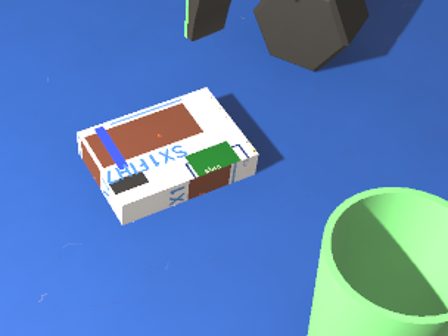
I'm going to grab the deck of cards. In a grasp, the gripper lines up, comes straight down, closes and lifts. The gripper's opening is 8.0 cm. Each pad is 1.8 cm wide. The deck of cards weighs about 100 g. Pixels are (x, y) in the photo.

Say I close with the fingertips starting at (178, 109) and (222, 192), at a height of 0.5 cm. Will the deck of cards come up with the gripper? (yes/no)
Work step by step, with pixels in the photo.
Way in: clear.
The fingers overlap it by 1.5 cm from their tips.
Width at the pads: 7.0 cm
Once gripped, the pads press on it about 5° from head-on.
Weight: about 100 g
Center of mass: (166, 153), 2.4 cm horizontally from the middle of where it's gripped
The pads can hold that.
Answer: yes
